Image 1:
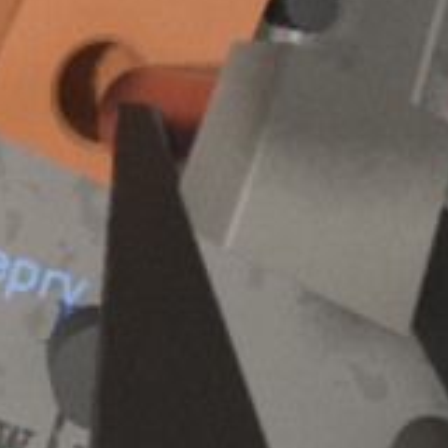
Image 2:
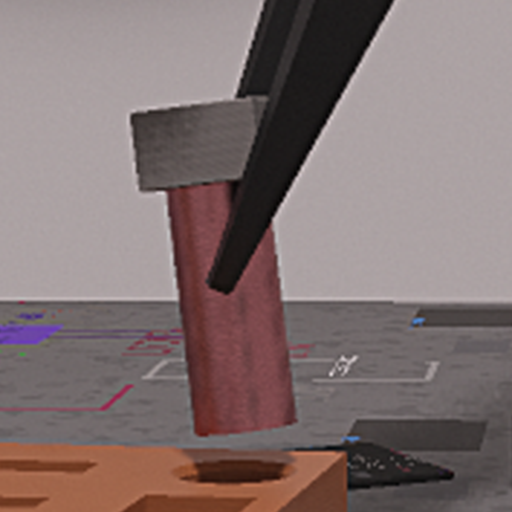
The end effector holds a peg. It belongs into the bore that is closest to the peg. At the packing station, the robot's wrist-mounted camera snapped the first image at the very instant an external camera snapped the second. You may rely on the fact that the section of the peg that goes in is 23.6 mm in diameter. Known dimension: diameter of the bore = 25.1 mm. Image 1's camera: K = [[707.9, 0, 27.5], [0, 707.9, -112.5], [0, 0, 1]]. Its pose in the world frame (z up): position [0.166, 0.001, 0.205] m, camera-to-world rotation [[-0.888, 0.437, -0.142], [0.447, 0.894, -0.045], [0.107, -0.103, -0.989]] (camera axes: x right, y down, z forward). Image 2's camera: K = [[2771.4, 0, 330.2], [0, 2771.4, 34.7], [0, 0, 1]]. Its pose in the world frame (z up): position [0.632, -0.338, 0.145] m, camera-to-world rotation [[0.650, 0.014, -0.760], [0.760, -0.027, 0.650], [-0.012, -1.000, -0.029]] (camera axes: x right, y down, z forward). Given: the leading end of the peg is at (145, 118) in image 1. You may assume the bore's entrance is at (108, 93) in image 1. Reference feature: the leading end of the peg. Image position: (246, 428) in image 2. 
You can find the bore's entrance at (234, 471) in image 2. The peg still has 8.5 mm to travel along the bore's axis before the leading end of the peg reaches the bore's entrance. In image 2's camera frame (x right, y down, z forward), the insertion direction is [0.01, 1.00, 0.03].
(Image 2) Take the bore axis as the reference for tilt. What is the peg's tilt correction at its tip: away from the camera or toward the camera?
The tip needs 5° away from the camera.
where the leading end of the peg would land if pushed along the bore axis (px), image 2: (246, 465)
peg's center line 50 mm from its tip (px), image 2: (219, 209)
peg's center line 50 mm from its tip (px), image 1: (257, 155)
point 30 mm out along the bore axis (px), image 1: (140, 120)
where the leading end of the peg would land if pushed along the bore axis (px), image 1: (135, 111)
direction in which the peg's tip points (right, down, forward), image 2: [0.12, 0.99, -0.06]
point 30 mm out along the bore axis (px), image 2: (232, 338)
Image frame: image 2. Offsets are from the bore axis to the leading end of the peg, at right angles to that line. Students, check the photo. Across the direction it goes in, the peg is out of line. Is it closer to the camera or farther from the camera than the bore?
Farther
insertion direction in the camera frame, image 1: [-0.11, 0.10, 0.99]
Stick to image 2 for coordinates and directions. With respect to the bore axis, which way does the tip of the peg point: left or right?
right
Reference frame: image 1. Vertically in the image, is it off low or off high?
Low
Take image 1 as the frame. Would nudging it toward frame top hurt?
No
